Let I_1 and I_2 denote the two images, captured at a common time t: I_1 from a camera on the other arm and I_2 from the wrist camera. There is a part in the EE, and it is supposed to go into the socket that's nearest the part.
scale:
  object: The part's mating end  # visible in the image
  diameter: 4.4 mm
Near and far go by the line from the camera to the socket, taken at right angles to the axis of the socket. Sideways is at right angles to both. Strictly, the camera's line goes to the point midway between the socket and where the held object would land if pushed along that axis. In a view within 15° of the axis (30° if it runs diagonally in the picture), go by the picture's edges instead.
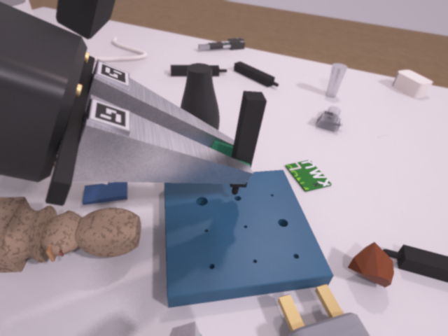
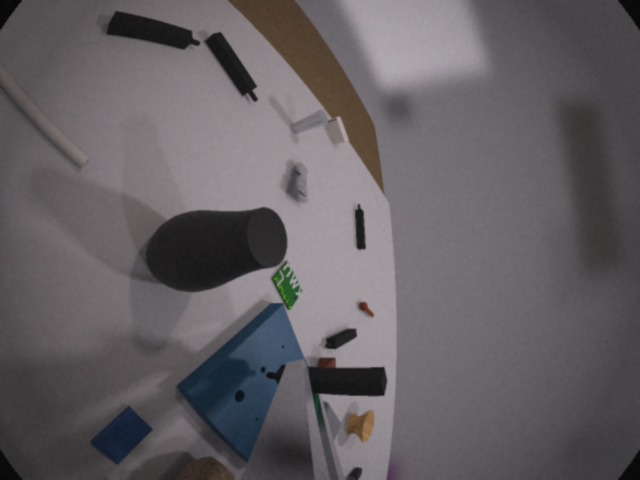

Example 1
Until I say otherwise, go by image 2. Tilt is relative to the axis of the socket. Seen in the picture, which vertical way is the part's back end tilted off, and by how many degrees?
Up, 5°
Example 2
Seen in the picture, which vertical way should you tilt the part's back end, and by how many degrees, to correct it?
Down, 5°
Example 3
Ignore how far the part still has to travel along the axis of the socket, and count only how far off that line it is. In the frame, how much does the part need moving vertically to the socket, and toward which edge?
2.5 mm, toward the top edge
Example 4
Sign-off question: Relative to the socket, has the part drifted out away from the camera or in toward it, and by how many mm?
In toward the camera, 1.3 mm
